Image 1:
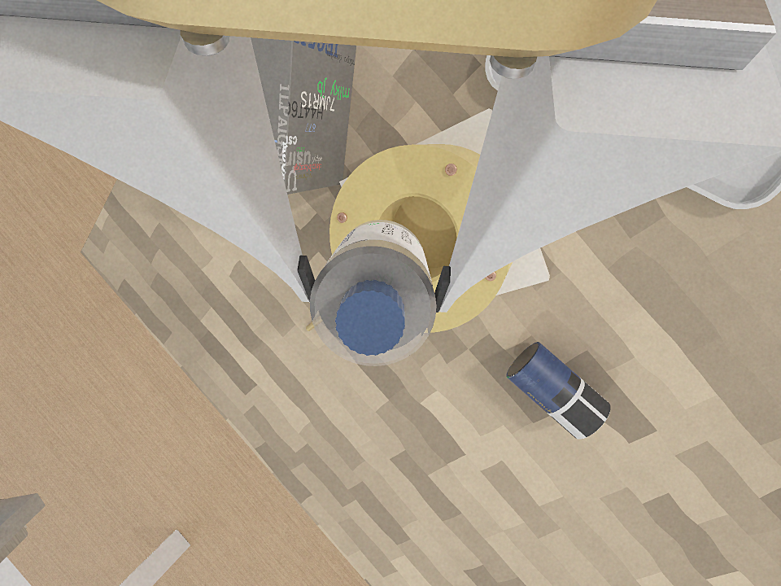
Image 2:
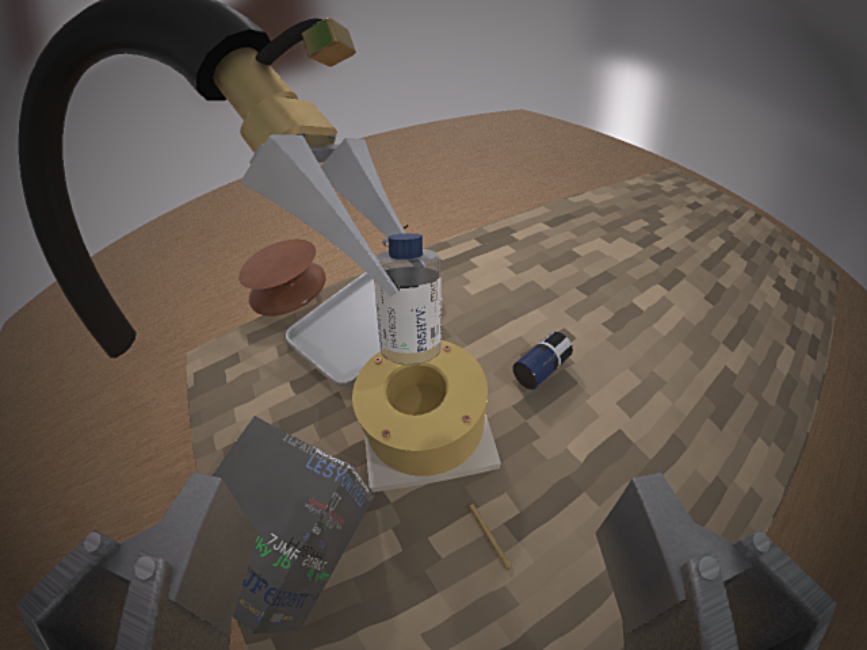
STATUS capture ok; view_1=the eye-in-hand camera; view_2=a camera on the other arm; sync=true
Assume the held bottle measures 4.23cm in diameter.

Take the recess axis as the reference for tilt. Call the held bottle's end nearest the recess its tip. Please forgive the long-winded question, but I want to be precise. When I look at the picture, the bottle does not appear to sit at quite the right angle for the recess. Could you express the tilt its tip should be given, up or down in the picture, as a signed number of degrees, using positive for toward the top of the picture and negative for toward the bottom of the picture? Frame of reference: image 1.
+2.3°
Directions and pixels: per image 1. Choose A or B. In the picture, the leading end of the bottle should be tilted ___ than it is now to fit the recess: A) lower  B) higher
B
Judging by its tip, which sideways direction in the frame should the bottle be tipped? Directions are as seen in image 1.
Right
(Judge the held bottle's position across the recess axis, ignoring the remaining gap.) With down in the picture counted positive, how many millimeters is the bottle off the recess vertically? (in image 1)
1.7 mm
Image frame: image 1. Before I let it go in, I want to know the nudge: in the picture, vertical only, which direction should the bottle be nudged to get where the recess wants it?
Up
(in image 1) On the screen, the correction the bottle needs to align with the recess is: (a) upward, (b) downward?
(a) upward
